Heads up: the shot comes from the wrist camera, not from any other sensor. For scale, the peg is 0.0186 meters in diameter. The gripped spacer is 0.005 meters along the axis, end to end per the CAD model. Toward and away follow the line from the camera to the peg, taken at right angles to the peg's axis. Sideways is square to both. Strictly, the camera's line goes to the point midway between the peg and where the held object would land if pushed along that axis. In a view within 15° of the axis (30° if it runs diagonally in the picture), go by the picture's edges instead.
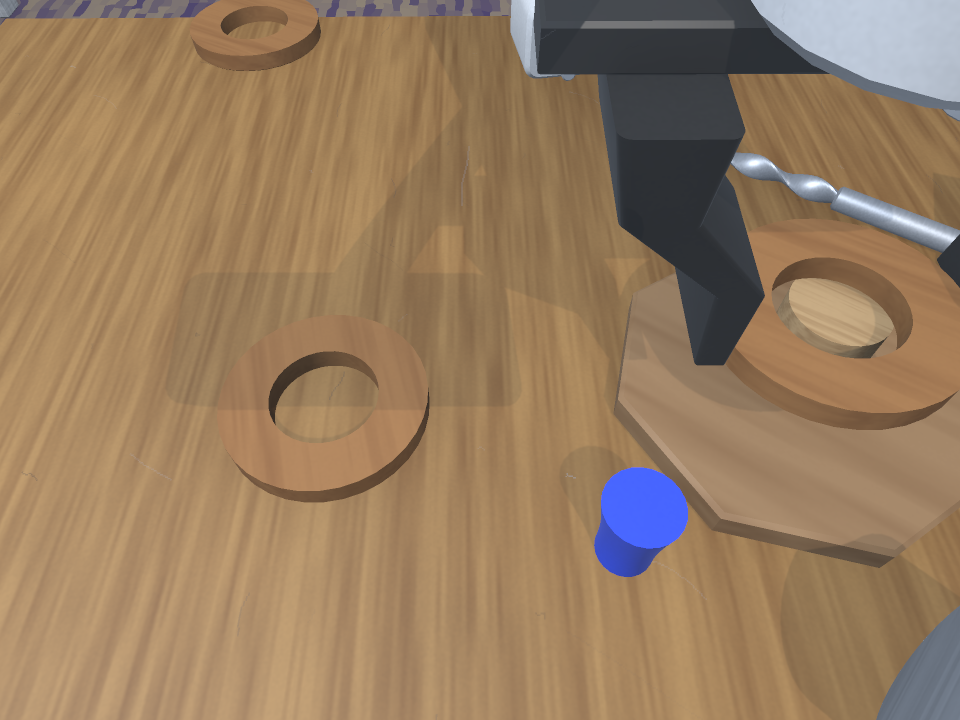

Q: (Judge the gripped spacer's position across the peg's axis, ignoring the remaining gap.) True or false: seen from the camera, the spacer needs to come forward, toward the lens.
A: False
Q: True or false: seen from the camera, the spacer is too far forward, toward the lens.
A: True
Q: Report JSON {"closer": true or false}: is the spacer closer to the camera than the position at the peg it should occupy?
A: {"closer": true}
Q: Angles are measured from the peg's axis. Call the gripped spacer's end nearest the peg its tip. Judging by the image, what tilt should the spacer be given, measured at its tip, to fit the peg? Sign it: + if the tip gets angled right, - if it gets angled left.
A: -2°
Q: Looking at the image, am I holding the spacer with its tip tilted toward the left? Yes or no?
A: No
